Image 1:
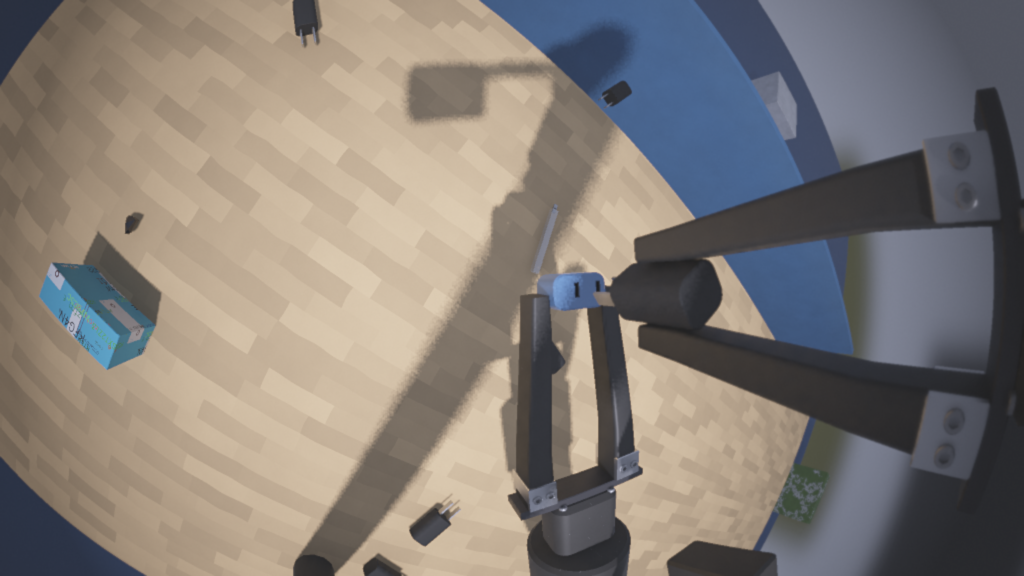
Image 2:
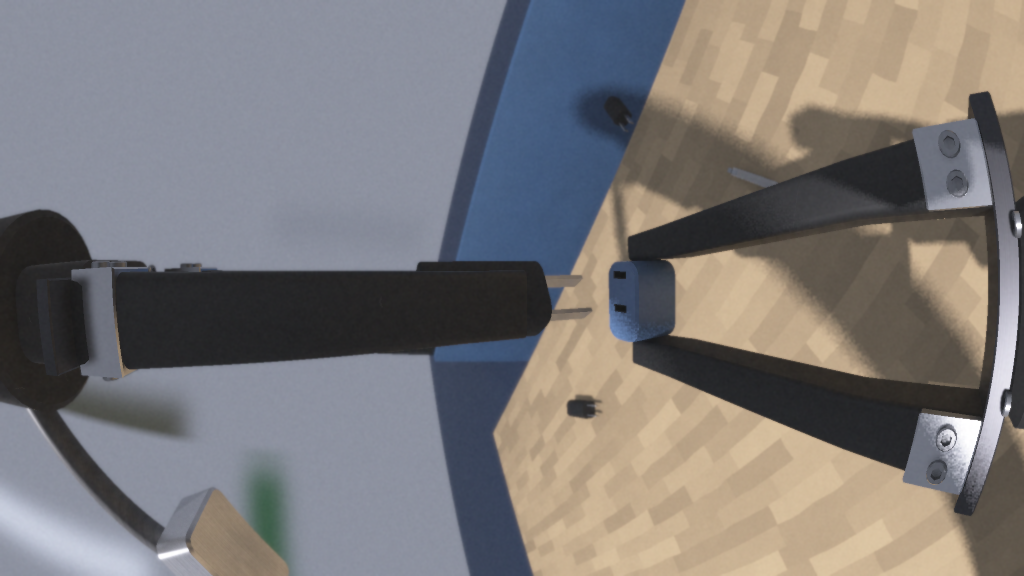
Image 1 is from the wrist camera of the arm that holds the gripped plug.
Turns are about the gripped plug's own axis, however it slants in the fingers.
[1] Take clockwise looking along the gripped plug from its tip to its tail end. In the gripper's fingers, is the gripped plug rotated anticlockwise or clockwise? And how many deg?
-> clockwise, 30°

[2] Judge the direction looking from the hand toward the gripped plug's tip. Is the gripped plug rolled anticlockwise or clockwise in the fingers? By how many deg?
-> anticlockwise, 30°

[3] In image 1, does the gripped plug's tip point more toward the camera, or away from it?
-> away

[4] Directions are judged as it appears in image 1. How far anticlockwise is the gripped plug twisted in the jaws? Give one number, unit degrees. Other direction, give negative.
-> 30
